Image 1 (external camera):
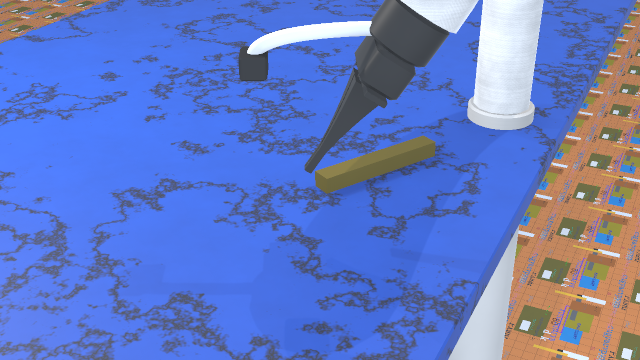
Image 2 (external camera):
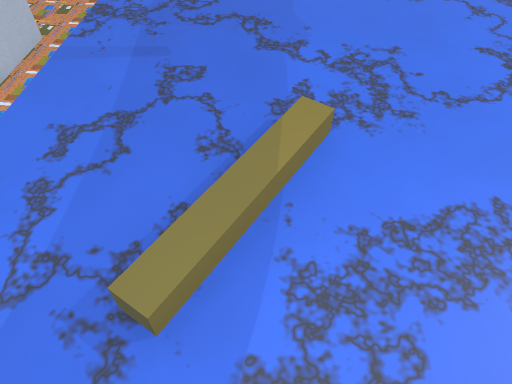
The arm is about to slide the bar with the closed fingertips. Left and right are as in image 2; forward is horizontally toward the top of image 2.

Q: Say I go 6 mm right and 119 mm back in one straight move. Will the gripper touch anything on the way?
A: No
